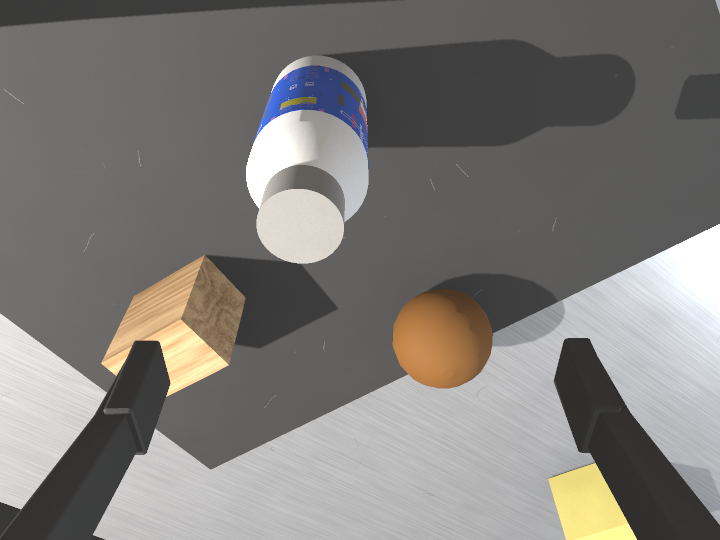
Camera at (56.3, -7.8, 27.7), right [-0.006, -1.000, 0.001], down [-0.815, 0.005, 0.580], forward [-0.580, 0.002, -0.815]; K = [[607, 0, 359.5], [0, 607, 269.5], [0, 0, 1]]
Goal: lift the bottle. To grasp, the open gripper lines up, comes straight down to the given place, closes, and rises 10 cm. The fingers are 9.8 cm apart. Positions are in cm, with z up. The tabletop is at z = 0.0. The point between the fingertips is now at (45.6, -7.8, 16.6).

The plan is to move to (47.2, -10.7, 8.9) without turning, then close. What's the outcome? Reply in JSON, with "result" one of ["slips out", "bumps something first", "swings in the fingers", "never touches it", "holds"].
{"result": "bumps something first"}

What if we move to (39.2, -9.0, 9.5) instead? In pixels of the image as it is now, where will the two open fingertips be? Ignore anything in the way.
(272, 353) and (513, 352)

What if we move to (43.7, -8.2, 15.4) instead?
(204, 380) and (548, 378)

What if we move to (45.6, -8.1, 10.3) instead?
(224, 228) and (516, 227)

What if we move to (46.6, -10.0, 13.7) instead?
(264, 261) and (616, 260)

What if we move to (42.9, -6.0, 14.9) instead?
(140, 386) and (467, 385)

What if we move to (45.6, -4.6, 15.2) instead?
(61, 325) and (425, 323)

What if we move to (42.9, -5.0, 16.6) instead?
(83, 434) and (438, 432)

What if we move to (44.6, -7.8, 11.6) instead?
(211, 277) and (510, 275)
